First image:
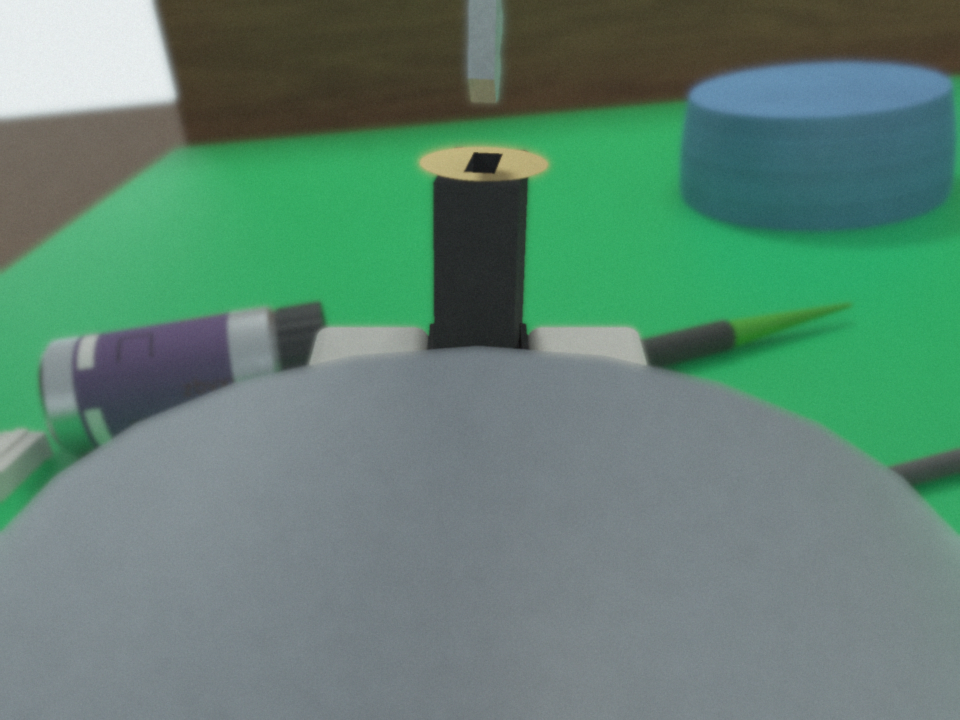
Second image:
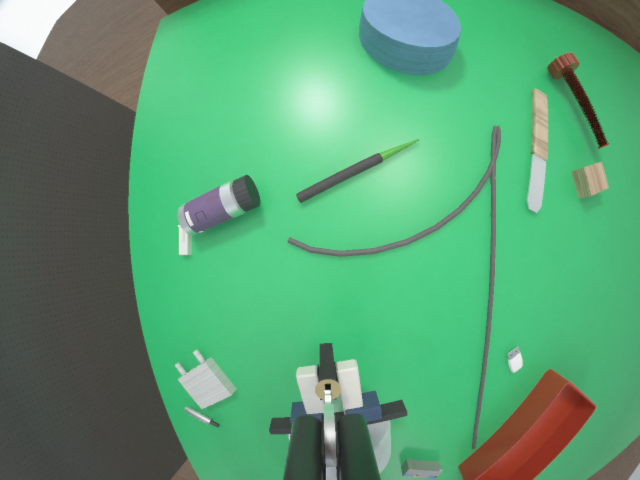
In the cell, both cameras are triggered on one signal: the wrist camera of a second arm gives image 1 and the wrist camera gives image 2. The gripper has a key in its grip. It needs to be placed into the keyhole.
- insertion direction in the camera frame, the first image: [-0.01, 0.89, 0.45]
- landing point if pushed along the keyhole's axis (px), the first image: (483,157)
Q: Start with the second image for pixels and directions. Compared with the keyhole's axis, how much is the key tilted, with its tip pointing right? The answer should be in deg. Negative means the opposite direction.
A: -0.2
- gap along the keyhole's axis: 6.1 mm
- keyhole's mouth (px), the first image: (483,162)
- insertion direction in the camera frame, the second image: [0.00, 0.02, 1.00]
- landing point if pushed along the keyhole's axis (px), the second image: (327,386)
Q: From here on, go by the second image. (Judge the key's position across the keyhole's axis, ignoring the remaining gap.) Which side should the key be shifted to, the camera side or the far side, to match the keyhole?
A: The far side, 2.4 mm.
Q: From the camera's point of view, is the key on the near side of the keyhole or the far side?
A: The near side.
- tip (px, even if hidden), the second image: (327,392)
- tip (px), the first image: (484,100)
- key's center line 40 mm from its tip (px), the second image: (330,446)
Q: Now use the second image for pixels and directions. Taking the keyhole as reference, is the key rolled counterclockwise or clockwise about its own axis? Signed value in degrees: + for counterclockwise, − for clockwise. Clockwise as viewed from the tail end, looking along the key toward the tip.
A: 0.0
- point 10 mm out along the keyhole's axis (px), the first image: (485,66)
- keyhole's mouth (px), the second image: (328,390)
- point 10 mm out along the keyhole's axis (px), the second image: (328,400)
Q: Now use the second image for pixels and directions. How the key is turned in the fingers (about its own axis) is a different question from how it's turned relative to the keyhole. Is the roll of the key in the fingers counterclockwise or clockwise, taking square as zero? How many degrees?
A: 0.0°
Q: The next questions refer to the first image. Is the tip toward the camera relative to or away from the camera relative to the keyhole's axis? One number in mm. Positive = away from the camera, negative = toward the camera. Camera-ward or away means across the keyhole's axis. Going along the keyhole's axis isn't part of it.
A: 2.4
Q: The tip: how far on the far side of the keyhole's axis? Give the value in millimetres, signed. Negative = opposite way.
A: 2.4
